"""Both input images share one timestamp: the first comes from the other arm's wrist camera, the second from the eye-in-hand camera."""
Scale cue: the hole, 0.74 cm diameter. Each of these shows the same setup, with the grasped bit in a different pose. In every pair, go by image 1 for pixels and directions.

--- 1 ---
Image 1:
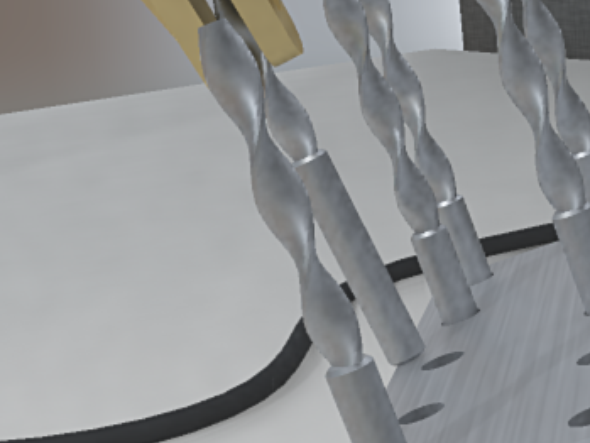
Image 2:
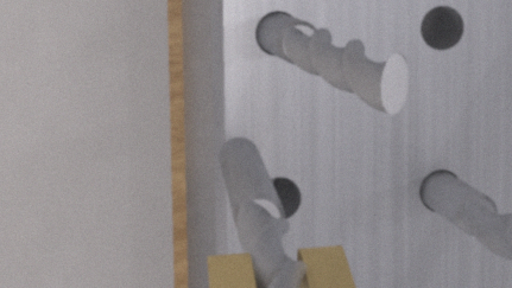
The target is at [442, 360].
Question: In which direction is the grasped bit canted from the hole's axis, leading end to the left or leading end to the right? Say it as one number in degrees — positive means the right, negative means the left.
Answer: +5.5
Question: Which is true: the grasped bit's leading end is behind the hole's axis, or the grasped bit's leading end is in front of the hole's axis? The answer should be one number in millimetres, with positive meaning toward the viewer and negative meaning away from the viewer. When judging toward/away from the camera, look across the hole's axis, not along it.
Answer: -8.9
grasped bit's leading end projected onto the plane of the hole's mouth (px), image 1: [409, 360]
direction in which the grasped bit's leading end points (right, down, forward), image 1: [0.45, 0.87, 0.21]

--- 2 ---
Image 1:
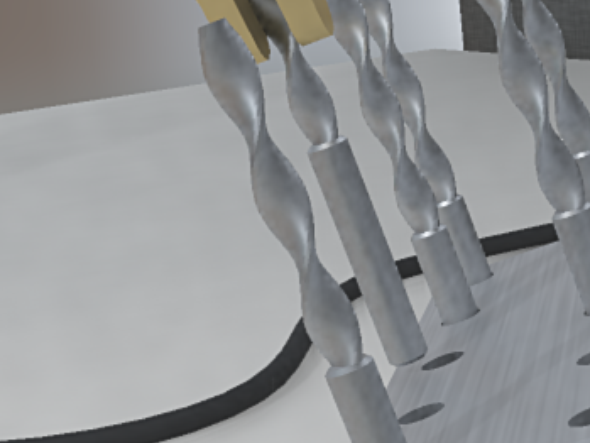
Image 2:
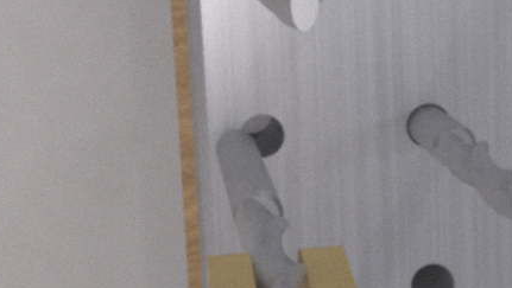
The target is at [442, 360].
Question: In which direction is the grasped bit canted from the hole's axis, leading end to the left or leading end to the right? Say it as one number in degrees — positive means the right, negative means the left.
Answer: -0.1
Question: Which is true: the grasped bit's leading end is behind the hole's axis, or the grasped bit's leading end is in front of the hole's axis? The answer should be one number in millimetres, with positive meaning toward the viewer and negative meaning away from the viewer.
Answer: +0.3
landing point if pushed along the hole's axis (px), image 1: [414, 371]
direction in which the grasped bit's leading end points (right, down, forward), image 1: [0.35, 0.90, 0.24]

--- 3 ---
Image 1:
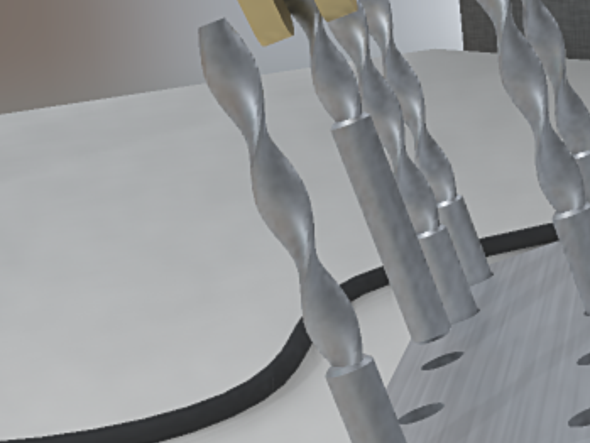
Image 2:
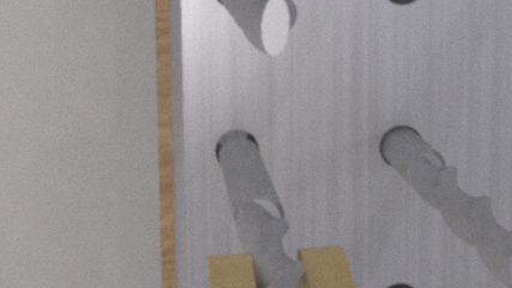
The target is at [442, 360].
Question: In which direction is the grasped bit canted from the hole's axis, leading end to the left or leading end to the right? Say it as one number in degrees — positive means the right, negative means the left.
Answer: 0.0
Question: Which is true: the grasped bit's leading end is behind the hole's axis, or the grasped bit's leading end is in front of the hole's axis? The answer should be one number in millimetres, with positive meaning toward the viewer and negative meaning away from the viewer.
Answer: 0.0
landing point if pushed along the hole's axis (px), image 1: [442, 360]
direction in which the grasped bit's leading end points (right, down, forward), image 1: [0.36, 0.91, 0.22]

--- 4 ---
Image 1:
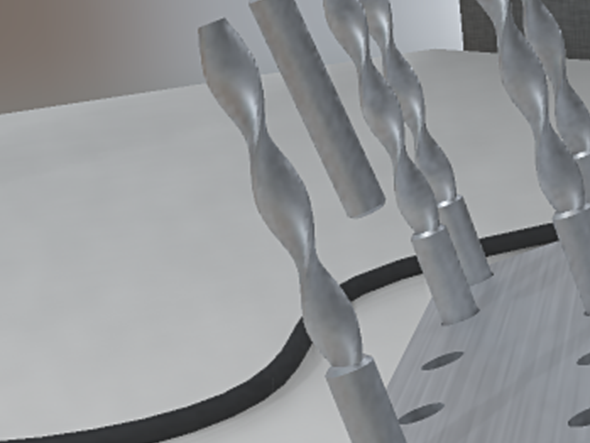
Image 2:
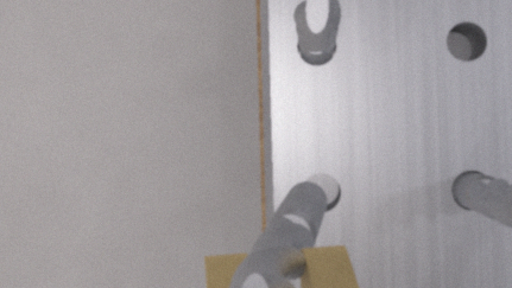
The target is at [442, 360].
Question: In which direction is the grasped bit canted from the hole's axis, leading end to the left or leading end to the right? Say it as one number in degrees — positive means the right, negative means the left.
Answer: +3.6
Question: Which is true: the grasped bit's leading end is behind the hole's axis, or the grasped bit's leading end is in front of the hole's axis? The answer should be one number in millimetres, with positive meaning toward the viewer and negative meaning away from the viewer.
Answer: -0.5
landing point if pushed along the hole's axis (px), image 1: [428, 365]
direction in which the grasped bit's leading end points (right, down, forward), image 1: [0.41, 0.87, 0.26]
